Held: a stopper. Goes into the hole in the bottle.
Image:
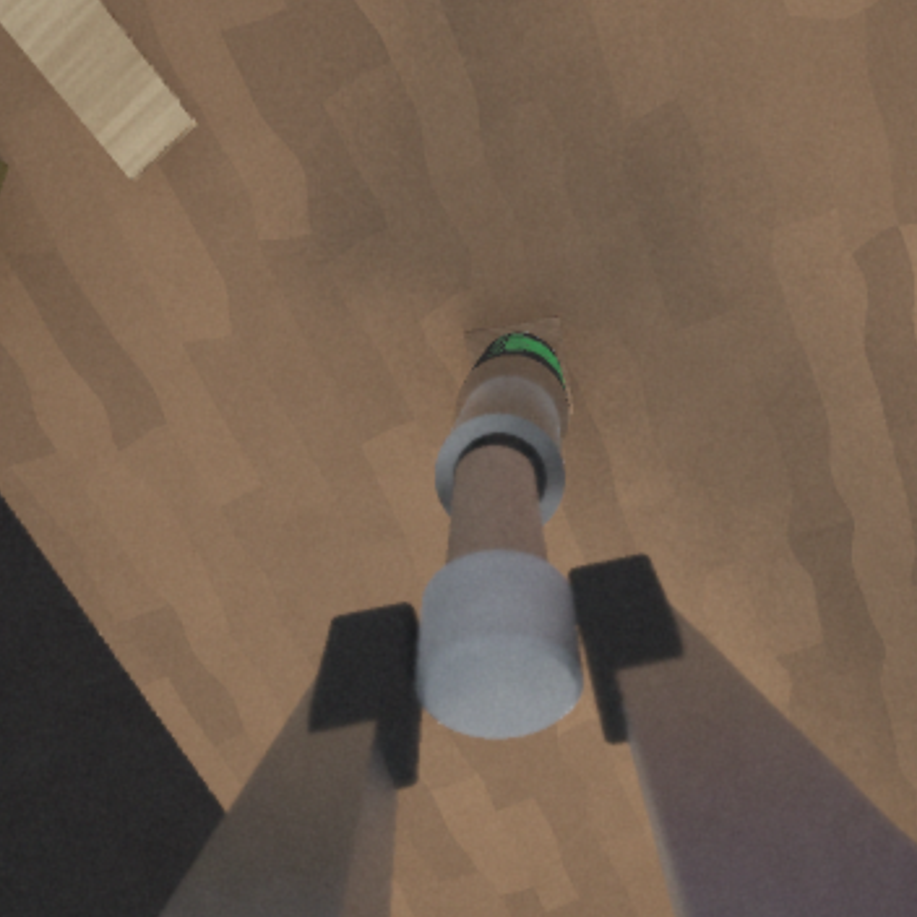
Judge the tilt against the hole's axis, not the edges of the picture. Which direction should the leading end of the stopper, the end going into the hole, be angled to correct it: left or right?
right
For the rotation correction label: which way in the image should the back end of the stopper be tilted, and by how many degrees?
Left, 8°
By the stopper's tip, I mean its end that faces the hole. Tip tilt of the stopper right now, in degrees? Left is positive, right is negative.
+8°
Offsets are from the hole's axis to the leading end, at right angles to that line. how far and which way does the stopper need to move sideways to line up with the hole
0.7 mm right
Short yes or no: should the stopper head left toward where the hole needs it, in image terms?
No
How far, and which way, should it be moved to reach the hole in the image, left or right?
0.7 mm right
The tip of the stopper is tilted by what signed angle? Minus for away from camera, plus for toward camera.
+20°
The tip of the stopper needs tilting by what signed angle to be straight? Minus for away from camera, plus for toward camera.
-20°
